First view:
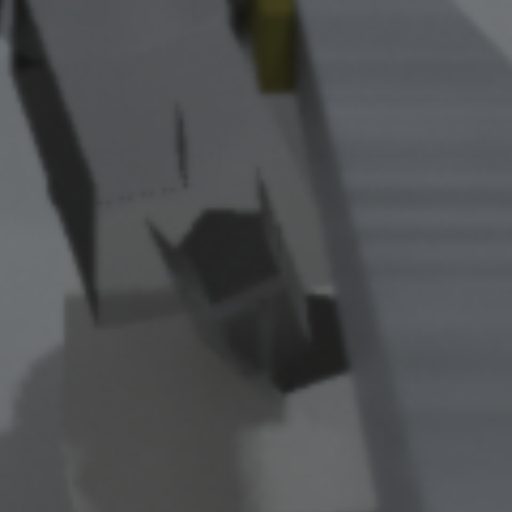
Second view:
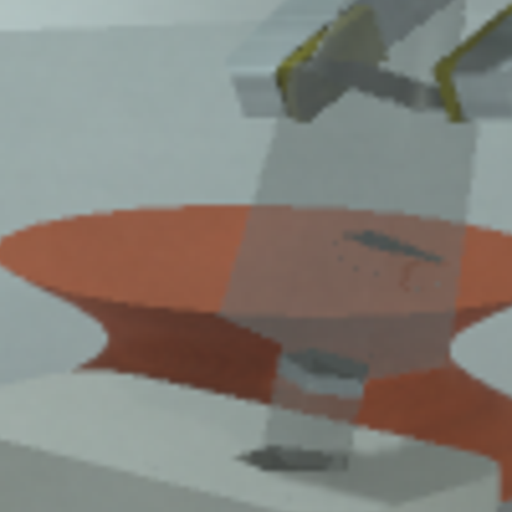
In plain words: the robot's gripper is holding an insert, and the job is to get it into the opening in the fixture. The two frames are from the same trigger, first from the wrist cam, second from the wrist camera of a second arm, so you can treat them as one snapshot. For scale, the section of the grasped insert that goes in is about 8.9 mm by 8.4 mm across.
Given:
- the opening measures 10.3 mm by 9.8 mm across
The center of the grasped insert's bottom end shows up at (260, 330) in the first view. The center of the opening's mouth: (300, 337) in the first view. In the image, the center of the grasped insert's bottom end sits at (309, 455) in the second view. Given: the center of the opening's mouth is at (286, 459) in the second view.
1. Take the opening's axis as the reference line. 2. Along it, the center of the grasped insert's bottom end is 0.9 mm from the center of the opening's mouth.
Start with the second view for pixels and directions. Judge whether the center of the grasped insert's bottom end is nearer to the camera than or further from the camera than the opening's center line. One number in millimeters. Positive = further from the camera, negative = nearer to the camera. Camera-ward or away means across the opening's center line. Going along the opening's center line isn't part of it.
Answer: -2.0
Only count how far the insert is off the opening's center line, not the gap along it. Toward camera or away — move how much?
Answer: 2.0 mm away from the camera.
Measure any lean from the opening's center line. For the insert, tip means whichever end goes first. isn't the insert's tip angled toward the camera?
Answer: no
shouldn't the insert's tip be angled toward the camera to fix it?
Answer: yes
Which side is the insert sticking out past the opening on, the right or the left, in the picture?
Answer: right
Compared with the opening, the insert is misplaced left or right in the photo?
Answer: Right
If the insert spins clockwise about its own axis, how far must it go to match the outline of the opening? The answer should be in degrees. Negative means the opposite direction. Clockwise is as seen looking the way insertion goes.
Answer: 0
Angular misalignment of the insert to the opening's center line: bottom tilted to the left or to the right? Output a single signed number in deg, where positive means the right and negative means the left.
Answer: -10
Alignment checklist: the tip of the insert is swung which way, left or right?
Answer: left
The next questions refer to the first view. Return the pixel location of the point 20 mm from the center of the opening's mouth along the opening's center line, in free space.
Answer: (279, 148)
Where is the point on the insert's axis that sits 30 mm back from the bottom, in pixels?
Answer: (147, 63)
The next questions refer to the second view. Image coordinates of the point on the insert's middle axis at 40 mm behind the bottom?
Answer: (394, 53)
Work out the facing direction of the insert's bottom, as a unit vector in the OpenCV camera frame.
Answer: [-0.19, 0.91, 0.38]
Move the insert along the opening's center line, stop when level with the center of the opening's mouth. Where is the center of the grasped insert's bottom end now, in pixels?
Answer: (308, 465)
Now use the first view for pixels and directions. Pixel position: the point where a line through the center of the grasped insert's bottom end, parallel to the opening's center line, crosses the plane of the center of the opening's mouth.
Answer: (261, 338)
